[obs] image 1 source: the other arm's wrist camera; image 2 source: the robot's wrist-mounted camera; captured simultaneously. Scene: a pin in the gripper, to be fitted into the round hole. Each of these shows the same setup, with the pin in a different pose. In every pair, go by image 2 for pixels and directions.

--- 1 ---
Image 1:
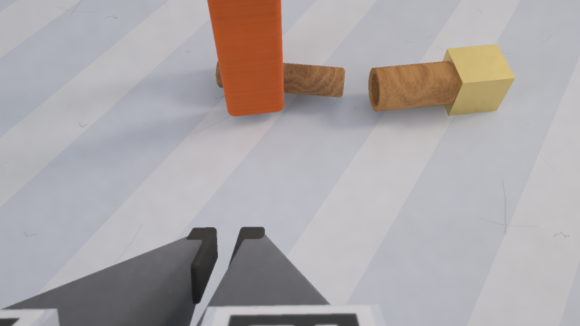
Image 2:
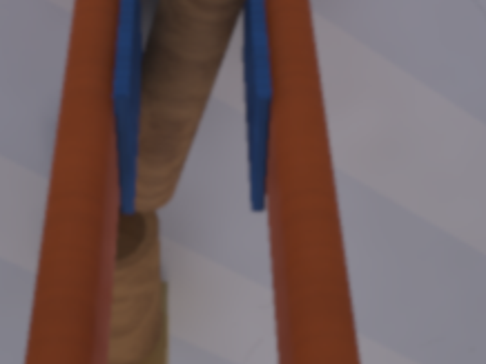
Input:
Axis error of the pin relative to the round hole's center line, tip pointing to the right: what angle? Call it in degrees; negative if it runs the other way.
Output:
-14
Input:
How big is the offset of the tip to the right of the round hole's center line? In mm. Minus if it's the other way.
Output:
5.1
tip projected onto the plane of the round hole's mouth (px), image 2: (141, 225)

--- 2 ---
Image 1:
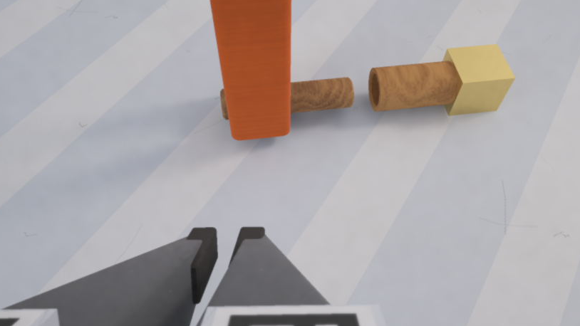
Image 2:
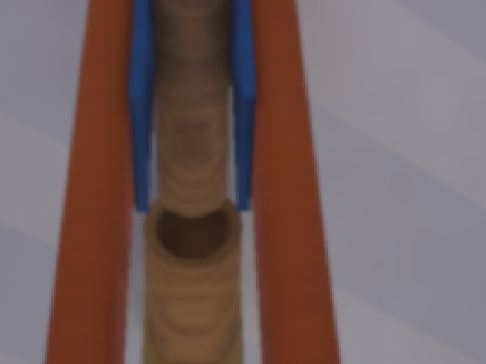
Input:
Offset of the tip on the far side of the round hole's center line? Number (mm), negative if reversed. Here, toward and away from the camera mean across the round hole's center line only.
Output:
0.0
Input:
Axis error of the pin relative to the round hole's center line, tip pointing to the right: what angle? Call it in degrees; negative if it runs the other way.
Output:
0
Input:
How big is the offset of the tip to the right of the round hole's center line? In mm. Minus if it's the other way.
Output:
0.0
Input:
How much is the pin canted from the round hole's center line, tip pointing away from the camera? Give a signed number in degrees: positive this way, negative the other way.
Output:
0
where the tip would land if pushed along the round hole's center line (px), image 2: (192, 225)

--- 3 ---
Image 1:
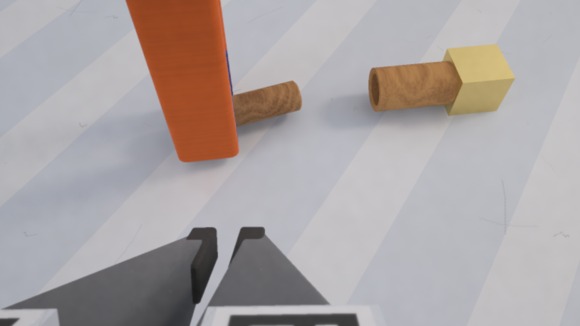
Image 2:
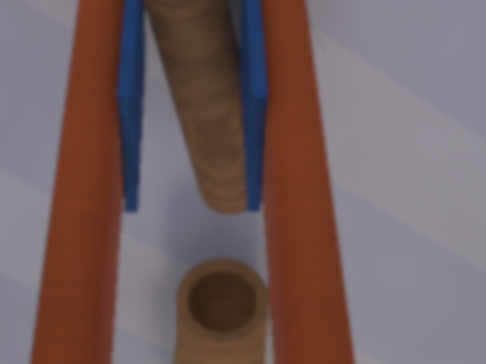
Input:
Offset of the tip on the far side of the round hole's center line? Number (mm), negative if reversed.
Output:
0.6
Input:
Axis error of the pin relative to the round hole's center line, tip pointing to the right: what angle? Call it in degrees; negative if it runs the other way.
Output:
11
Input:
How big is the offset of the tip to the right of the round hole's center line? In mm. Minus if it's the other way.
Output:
1.5
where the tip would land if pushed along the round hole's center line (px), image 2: (231, 295)

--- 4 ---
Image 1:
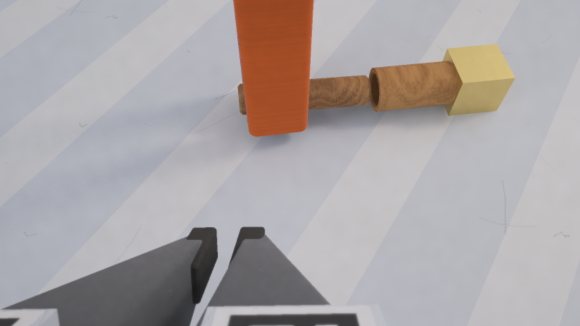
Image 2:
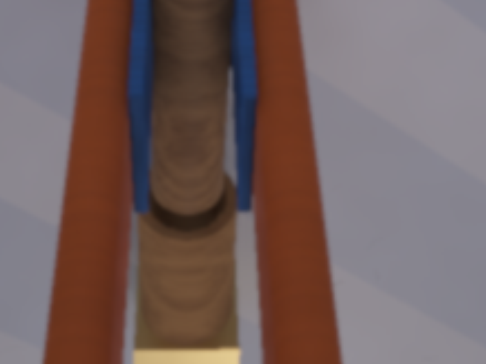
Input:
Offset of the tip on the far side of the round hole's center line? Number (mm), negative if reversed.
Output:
-0.2
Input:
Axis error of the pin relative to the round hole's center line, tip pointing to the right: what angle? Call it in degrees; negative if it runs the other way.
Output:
-1
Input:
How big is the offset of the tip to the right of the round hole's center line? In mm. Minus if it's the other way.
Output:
0.0
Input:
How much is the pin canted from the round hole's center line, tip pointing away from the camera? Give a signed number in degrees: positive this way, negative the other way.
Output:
1
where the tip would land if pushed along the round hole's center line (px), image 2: (187, 198)

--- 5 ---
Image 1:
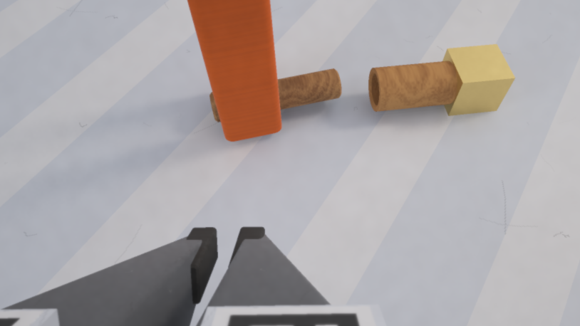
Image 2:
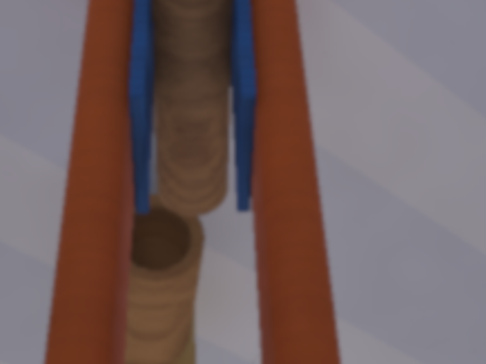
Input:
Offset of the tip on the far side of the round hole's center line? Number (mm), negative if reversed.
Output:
0.5
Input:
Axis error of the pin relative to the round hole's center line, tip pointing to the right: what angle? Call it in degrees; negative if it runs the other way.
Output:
5
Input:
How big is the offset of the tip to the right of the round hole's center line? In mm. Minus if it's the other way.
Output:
4.9
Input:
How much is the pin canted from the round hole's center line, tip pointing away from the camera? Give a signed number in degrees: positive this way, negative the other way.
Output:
-3
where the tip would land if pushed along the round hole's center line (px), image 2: (186, 236)

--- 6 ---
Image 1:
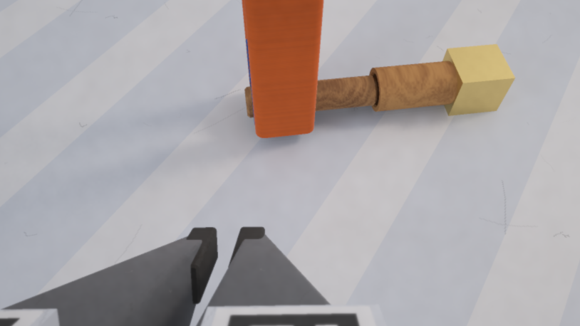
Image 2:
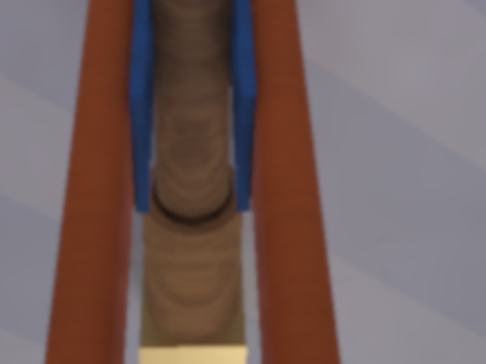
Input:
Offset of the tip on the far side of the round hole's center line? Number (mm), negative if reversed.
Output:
0.2
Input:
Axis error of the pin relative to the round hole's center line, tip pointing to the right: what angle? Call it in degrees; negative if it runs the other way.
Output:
0
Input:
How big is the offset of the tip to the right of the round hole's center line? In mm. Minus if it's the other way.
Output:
0.0
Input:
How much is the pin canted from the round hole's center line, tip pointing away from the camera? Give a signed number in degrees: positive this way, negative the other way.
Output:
0
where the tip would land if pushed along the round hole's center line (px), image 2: (192, 190)
